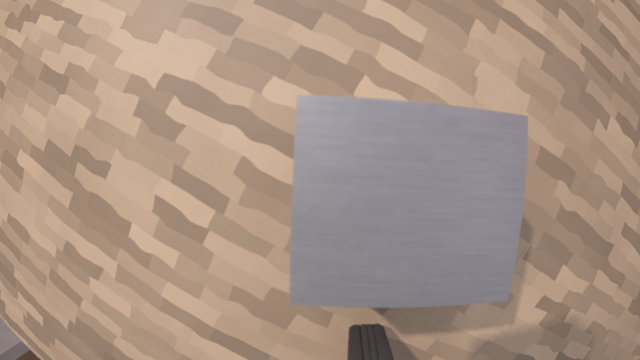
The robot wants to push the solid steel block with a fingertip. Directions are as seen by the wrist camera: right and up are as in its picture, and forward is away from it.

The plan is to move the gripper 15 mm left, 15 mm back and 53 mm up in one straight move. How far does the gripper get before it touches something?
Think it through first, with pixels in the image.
Path of the gripper's tip: [365, 327] to [332, 206]
Height above the table: 5 mm to 16 mm
After 37 mm, a finger hits the solid steel block at [352, 250].
Answer: About 37 mm
